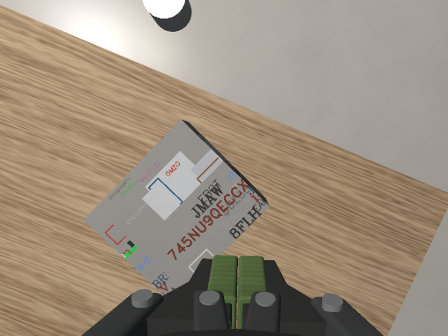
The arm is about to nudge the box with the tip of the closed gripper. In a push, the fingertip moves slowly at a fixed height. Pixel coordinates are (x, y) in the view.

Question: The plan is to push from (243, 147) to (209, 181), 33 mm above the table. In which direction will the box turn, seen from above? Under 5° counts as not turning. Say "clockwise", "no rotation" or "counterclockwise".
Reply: no rotation
